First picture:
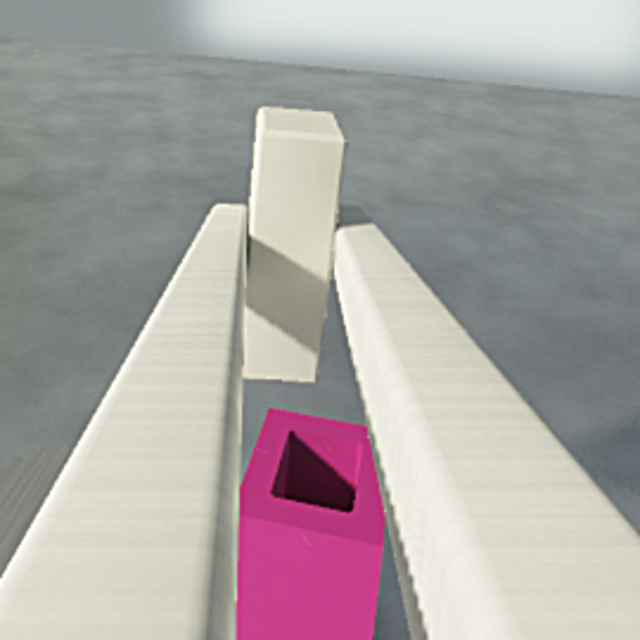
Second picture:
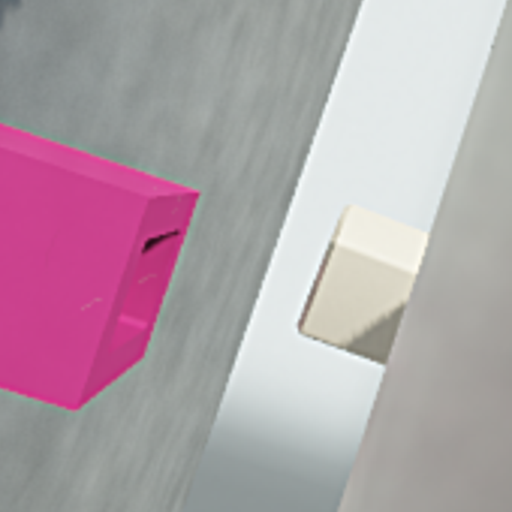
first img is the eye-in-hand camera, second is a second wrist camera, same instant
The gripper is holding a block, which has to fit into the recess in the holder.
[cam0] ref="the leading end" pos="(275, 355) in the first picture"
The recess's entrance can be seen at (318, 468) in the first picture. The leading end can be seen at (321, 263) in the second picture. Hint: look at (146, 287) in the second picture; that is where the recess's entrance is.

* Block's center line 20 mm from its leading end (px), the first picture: (286, 255)
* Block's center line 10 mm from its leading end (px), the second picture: (390, 289)
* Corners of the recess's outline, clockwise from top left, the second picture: (146, 239), (180, 229), (146, 328), (106, 356)
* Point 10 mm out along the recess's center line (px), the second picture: (221, 312)
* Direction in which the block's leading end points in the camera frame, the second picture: [-0.92, -0.36, -0.11]
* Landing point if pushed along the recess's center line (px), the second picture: (176, 214)
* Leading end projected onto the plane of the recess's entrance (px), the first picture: (270, 446)

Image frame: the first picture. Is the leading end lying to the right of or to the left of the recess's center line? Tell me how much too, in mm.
Left, 9.3 mm

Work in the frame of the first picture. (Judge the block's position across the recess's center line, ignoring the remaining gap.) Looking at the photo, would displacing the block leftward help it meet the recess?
No

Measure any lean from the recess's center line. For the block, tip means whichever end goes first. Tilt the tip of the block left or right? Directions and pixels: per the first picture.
Right

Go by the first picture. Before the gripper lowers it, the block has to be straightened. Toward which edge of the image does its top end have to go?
Left

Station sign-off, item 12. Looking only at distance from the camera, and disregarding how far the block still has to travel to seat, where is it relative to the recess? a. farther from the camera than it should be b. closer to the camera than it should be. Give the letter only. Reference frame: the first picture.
a

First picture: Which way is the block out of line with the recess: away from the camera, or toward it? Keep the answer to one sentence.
It is out of line away from the camera.

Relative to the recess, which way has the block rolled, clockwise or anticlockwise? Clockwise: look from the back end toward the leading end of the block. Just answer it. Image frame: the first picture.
Anticlockwise

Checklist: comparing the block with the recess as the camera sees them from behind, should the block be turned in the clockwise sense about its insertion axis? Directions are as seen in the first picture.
Yes

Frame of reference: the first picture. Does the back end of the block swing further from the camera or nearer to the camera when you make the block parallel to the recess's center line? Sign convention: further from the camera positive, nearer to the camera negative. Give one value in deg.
0

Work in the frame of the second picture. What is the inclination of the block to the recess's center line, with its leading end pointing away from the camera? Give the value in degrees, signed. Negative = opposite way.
-1
